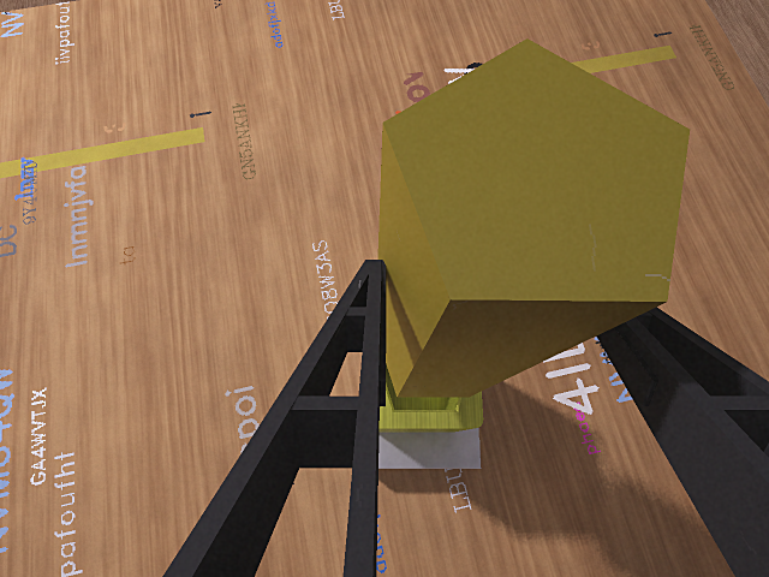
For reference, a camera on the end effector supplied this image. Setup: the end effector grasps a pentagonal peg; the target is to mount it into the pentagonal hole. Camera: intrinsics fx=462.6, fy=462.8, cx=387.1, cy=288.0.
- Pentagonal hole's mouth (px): x=424, y=367
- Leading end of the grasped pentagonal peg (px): x=431, y=348
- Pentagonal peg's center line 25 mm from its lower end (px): x=441, y=332
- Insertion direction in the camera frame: [-0.01, 0.32, 0.95]
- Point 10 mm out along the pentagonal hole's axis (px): x=426, y=363
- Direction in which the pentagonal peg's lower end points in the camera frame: [-0.03, 0.32, 0.95]
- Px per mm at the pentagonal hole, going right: 2.4
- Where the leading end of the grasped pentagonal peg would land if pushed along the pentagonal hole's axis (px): x=423, y=362
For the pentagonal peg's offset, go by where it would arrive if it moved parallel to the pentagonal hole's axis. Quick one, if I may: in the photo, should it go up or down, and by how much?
Down, 1.8 mm
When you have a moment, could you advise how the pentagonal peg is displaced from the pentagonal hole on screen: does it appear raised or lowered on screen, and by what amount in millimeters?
Raised, 1.8 mm
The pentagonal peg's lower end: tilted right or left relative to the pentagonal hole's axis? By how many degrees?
1.2 degrees left
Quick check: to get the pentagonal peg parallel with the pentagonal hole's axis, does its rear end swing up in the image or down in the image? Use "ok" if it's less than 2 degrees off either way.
ok
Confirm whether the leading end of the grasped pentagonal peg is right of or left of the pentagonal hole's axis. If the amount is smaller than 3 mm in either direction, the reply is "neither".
neither
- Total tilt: 1.2 degrees
